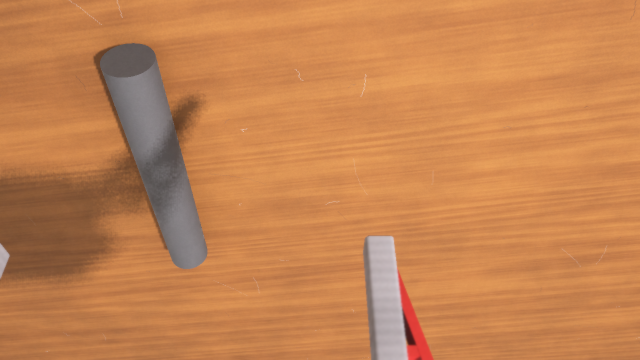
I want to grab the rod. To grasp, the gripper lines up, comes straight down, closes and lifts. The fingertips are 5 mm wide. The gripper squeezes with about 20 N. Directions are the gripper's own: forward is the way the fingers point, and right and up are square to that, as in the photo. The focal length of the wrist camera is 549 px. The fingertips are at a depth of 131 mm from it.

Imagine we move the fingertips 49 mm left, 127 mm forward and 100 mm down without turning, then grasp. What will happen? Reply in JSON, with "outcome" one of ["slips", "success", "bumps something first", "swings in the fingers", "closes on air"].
{"outcome": "success"}
